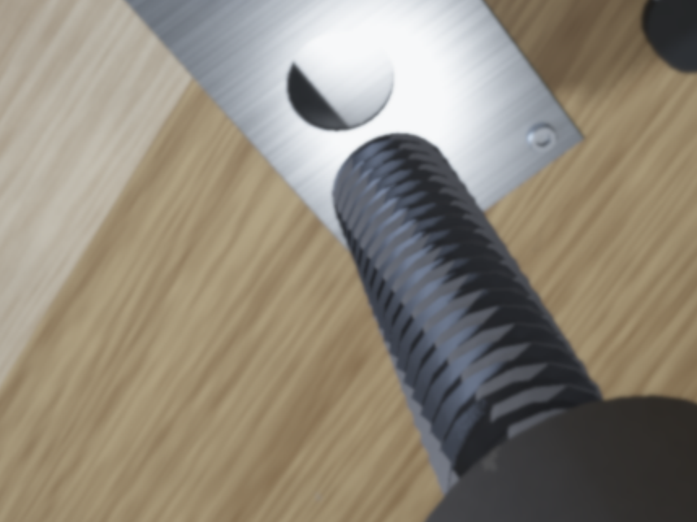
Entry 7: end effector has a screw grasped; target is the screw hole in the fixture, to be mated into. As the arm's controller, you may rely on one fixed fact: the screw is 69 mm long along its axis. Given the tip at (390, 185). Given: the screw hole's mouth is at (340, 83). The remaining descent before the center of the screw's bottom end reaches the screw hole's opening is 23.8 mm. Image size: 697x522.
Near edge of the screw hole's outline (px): (326, 34)
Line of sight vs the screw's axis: 34 degrees
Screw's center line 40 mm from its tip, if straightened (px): (470, 433)
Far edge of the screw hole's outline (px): (355, 130)
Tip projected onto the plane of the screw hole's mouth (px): (363, 100)
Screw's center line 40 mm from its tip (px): (512, 421)

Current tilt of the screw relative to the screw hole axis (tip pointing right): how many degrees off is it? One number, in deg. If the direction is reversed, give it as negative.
-6

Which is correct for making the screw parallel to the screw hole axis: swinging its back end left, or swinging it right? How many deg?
Left, 6 degrees

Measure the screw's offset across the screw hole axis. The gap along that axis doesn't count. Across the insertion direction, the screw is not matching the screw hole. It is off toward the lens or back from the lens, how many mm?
Back from the lens, 3.8 mm.

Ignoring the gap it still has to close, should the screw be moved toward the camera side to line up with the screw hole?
Yes
